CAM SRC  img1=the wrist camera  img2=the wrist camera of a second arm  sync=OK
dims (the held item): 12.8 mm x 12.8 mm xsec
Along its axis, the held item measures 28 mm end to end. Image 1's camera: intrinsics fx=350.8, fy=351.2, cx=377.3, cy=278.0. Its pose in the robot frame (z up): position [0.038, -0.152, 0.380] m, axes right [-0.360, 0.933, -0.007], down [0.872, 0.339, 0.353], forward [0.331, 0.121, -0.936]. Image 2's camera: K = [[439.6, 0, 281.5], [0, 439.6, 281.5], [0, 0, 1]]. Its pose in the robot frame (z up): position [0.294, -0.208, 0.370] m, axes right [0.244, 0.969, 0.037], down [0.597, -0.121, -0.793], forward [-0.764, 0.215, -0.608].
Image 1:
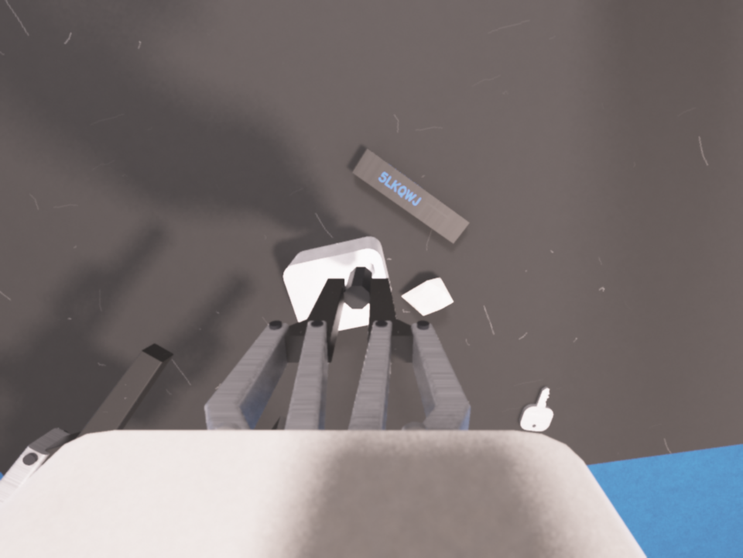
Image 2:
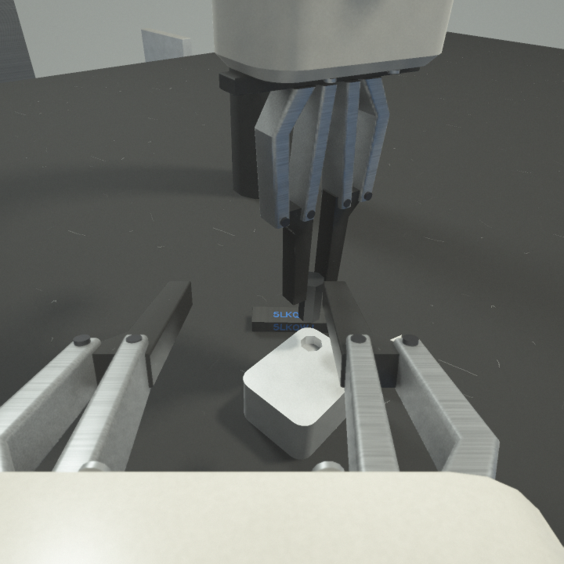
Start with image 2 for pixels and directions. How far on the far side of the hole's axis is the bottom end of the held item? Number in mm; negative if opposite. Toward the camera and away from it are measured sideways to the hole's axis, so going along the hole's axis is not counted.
2.2
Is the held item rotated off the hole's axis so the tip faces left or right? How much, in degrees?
0°
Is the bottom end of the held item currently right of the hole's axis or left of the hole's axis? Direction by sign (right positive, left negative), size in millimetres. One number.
-3.3
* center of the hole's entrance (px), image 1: (364, 270)
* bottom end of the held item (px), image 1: (361, 276)
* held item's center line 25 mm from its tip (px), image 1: (357, 295)
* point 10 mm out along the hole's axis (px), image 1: (363, 276)
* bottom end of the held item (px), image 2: (309, 314)
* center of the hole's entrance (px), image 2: (311, 343)
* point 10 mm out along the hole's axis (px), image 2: (312, 332)
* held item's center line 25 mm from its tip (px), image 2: (312, 283)
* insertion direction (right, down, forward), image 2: [-0.04, 0.79, 0.61]
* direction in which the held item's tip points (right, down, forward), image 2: [-0.03, 0.77, 0.64]
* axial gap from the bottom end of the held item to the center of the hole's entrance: 21.7 mm
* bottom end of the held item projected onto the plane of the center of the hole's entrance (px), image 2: (306, 340)
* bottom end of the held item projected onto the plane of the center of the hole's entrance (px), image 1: (362, 264)
